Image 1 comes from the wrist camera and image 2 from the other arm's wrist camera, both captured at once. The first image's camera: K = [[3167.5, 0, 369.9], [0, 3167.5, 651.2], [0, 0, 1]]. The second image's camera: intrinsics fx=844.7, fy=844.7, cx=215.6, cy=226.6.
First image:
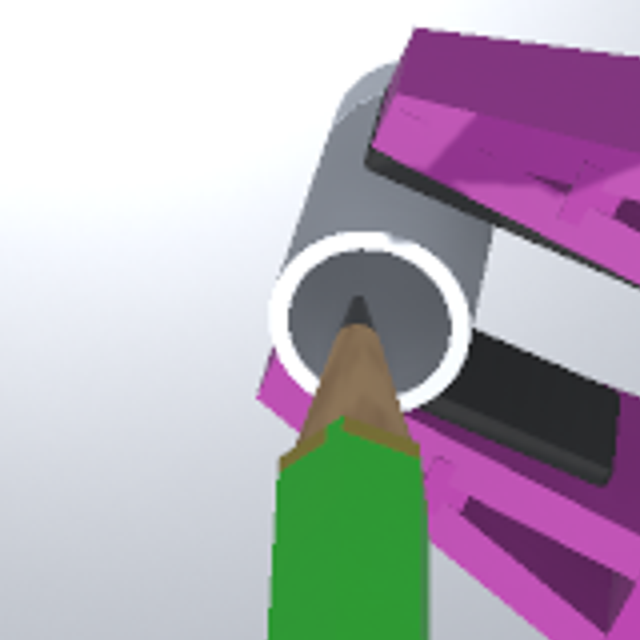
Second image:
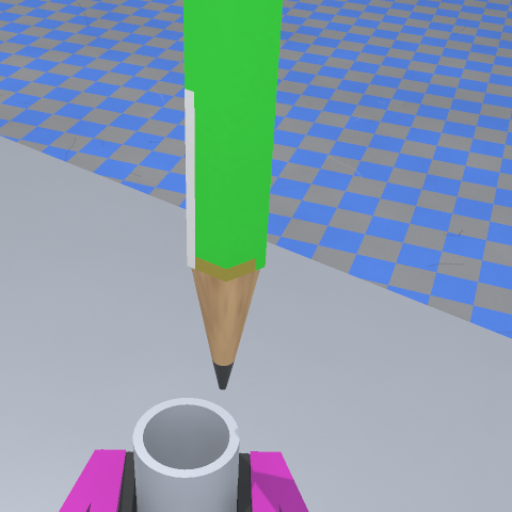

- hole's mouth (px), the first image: (369, 324)
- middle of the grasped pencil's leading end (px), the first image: (358, 301)
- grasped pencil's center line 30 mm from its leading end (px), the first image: (352, 558)
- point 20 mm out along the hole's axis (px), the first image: (328, 468)
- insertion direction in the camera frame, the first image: [0.12, -0.52, 0.84]
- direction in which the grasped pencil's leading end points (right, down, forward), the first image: [0.01, -0.56, 0.83]
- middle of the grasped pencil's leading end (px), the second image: (222, 387)
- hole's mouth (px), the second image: (186, 435)
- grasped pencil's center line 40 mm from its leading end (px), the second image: (229, 106)
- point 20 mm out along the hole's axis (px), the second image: (184, 309)
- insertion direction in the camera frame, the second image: [-0.01, 0.84, 0.54]
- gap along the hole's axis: 6.6 mm
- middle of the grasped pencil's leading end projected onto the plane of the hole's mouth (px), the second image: (221, 425)
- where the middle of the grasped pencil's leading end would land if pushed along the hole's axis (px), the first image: (371, 258)
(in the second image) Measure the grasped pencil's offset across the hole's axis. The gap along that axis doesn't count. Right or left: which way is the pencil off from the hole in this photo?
It's off to the right.
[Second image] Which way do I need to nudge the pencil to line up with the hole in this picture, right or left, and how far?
Left, 4.5 mm
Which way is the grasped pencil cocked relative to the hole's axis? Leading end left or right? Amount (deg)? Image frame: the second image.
0°
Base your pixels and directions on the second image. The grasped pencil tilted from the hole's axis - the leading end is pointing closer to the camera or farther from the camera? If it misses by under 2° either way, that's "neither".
farther
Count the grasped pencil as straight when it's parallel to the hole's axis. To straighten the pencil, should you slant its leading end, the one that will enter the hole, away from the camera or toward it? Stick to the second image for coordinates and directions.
toward
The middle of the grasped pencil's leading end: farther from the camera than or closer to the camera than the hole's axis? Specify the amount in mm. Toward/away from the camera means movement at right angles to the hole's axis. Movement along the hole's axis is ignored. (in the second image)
farther, 1.7 mm
